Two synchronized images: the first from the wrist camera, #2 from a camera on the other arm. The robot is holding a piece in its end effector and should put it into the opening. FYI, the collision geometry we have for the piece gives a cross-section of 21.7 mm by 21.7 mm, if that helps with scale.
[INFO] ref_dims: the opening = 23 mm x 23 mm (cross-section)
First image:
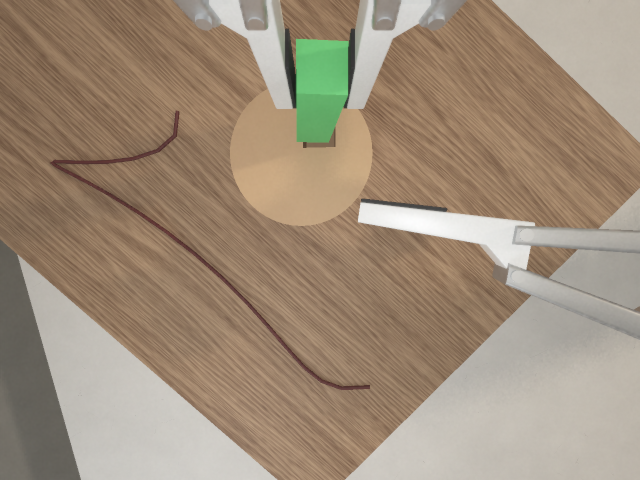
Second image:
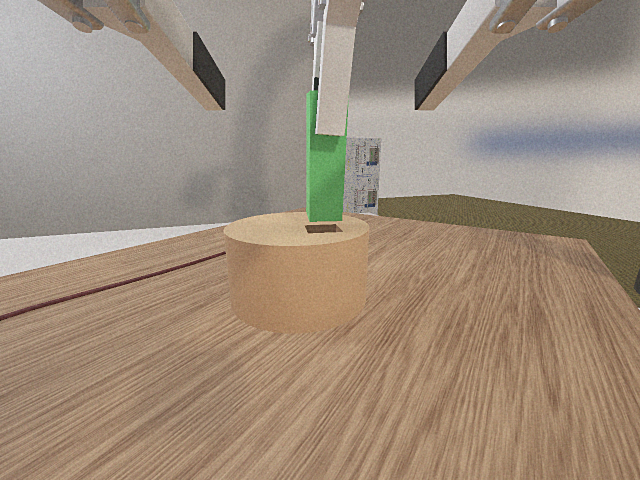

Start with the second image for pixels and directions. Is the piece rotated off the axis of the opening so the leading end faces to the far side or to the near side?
far side
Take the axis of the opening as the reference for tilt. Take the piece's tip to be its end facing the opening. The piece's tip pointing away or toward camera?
away
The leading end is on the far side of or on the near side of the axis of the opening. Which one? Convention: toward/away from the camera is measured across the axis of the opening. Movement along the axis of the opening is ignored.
far side
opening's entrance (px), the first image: (319, 130)
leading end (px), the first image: (312, 125)
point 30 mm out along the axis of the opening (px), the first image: (317, 115)
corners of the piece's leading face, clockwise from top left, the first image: (296, 108), (328, 109), (328, 142), (296, 142)
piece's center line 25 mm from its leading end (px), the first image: (314, 112)
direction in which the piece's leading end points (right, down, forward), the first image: [-0.08, -0.07, 0.99]
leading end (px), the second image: (323, 216)
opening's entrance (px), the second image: (322, 228)
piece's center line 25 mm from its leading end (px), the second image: (324, 179)
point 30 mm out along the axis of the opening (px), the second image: (322, 183)
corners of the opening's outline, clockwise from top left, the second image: (304, 225), (336, 224), (343, 231), (308, 233)
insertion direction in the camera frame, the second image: [0.00, 0.96, 0.28]
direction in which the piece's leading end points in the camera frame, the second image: [-0.02, 0.93, 0.38]
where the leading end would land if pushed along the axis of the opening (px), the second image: (323, 227)
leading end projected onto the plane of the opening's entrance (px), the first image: (313, 129)
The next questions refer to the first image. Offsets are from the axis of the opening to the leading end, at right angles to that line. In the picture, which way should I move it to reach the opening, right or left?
right
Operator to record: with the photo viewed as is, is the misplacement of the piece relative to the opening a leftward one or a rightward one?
Leftward
